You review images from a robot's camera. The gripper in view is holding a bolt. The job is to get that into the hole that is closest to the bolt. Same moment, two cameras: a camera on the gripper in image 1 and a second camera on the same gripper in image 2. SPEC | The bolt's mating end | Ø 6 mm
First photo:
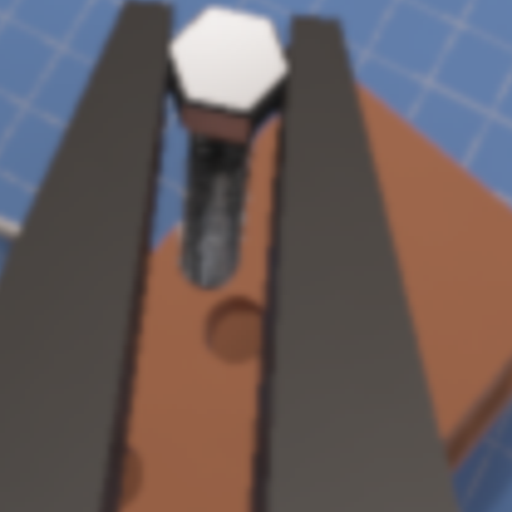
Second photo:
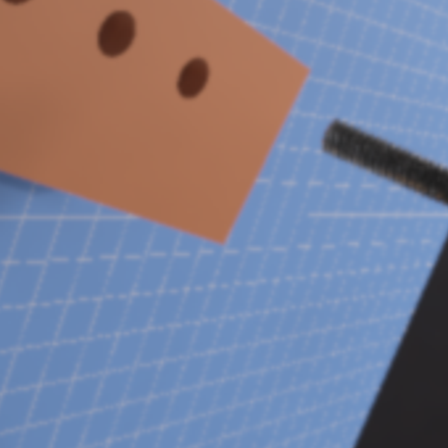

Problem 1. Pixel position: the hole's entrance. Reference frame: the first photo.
(236, 329)

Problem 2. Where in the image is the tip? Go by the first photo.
(208, 263)

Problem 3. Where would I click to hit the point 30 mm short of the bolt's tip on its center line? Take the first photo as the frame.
(223, 116)

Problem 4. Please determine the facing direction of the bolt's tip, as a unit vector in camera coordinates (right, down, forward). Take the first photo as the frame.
[-0.07, 0.62, 0.78]

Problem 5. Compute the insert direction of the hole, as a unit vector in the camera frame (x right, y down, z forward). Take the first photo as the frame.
[0.07, 0.48, 0.88]

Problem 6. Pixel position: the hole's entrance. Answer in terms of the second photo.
(193, 78)

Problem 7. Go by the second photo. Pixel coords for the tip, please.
(329, 134)

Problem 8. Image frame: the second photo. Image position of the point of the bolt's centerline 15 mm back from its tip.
(416, 173)

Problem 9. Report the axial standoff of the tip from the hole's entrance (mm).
28 mm

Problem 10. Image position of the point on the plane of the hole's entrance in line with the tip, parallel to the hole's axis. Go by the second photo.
(194, 77)

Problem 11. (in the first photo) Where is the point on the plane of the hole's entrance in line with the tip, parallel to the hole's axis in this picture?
(236, 326)

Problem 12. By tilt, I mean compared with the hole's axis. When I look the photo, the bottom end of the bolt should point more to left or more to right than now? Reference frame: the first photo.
right

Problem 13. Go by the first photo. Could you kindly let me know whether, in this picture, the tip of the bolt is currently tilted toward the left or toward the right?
The tip is tilted toward the left.

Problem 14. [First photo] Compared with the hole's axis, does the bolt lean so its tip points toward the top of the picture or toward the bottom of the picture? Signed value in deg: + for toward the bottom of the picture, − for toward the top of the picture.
9

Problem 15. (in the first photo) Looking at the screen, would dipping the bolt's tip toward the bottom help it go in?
No

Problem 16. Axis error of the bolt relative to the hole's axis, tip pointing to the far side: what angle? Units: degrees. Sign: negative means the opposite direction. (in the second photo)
-13
